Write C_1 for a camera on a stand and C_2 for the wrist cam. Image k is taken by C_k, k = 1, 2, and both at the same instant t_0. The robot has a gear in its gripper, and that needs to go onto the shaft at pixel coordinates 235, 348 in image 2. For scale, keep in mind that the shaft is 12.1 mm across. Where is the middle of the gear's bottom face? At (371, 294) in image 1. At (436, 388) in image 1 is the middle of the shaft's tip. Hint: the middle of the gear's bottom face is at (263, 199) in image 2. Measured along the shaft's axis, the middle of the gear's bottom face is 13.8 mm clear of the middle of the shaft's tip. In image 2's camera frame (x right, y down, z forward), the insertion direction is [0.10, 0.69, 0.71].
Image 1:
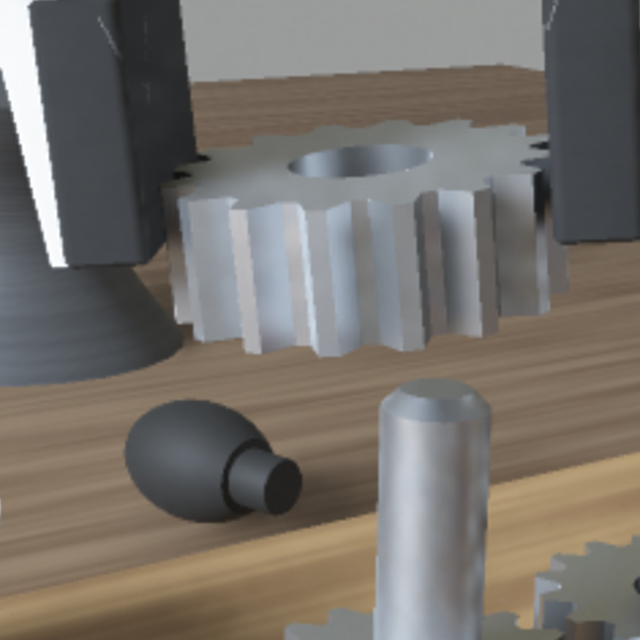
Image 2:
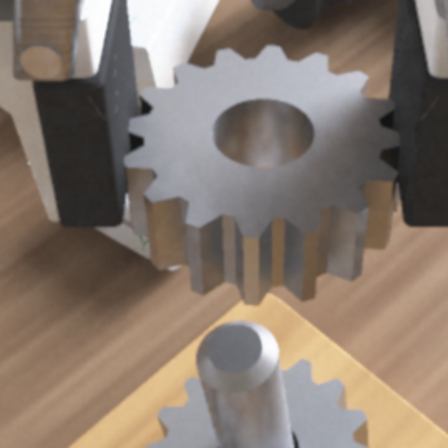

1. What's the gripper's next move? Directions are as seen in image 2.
Swing the gear's top 6° left and 3° toward the camera, pivoting on its bottom. Move the gear 7.9 mm left and 14.9 mm toward the camera. Then guide it straight on.
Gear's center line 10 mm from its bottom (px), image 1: (363, 194)
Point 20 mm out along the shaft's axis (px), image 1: (443, 204)
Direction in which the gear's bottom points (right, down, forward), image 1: [0.08, 0.93, 0.35]
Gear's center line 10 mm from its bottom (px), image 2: (263, 149)
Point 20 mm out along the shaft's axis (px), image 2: (216, 265)
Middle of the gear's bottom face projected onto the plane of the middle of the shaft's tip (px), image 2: (272, 256)
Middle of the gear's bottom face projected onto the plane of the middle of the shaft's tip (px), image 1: (368, 428)
